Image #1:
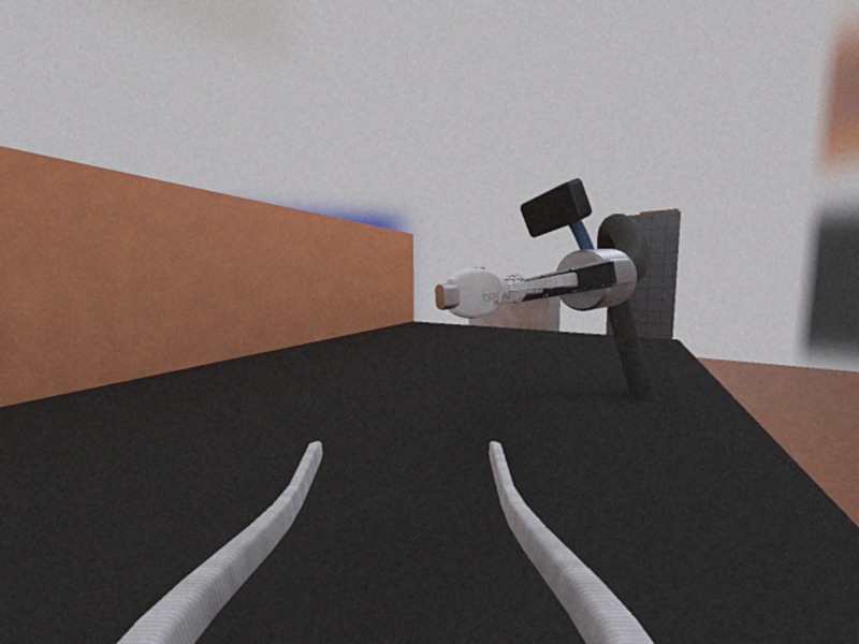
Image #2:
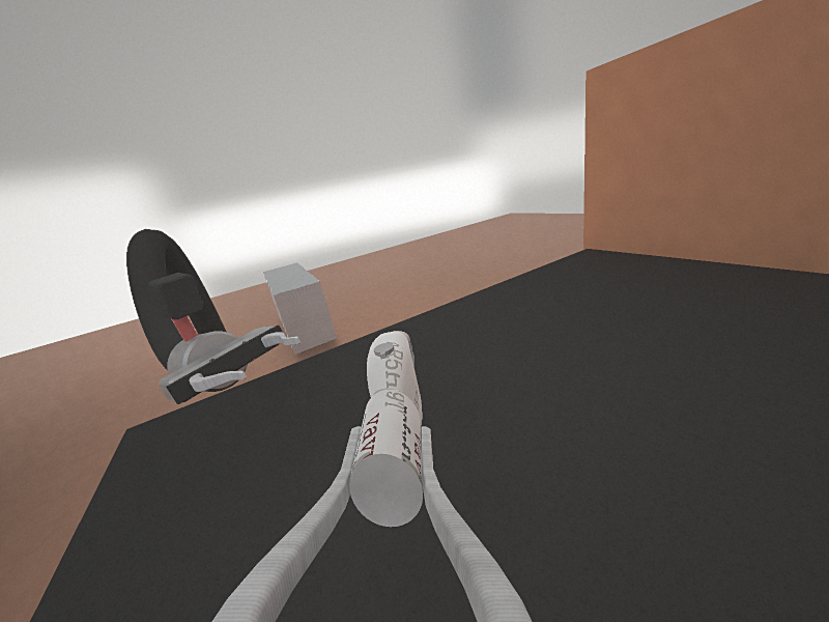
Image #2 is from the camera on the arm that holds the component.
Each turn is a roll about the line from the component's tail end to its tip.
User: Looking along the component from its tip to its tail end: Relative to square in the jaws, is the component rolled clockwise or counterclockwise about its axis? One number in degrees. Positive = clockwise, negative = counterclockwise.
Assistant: 11.3
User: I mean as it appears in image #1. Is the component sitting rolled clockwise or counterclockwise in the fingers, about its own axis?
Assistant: clockwise
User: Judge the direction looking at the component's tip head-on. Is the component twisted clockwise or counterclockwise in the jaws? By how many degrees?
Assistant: 11.3° clockwise
